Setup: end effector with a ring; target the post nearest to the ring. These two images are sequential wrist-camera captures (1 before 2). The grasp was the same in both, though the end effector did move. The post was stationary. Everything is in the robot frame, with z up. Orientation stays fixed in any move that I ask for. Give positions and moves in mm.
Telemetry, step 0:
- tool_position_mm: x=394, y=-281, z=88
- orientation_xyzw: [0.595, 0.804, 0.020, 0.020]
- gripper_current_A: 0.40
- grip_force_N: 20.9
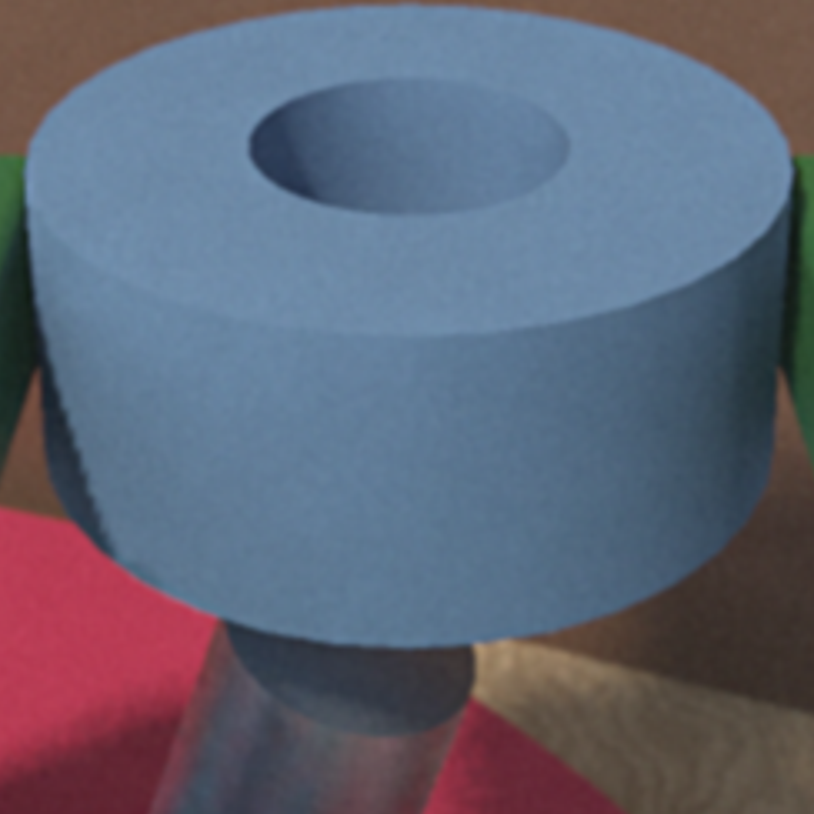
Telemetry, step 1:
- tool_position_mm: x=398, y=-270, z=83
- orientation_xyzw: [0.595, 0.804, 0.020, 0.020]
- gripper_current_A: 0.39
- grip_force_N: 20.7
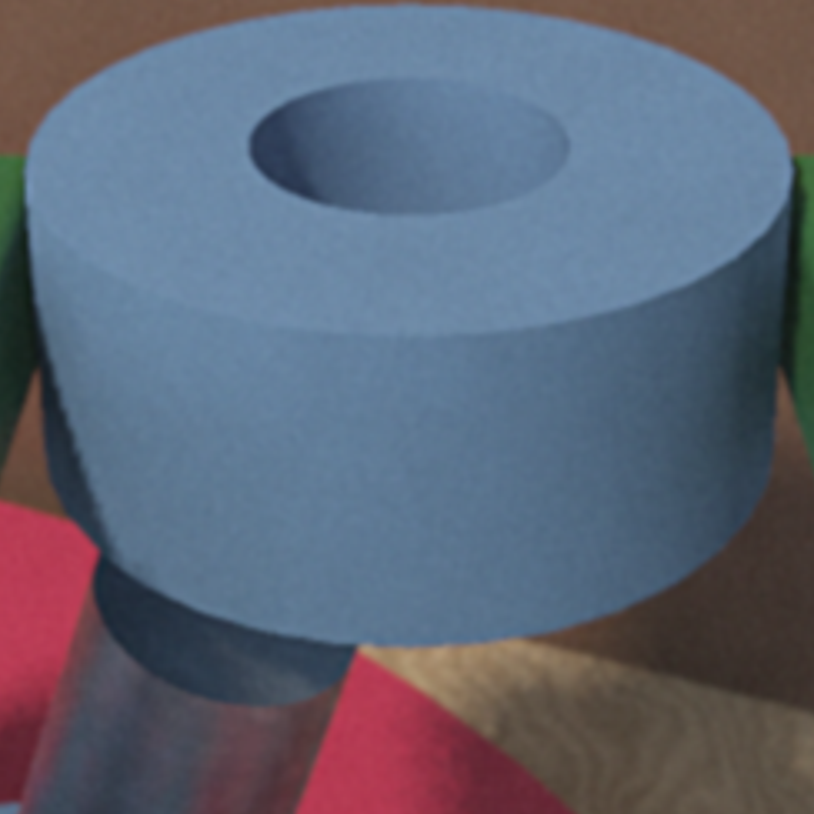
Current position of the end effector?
x=398, y=-270, z=83
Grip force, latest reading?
20.7 N
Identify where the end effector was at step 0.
x=394, y=-281, z=88
